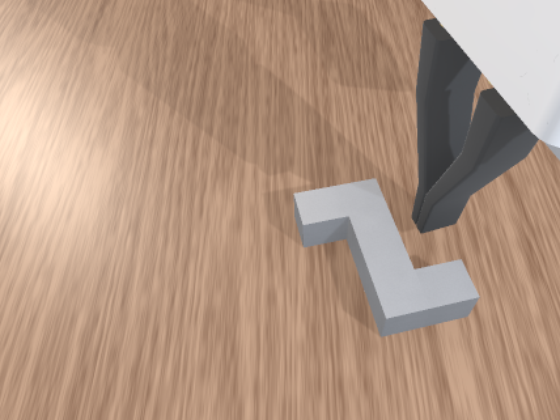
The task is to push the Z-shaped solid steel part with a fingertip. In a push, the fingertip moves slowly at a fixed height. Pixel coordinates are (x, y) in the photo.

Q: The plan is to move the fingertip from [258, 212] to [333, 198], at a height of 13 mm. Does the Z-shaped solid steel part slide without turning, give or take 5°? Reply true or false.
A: false
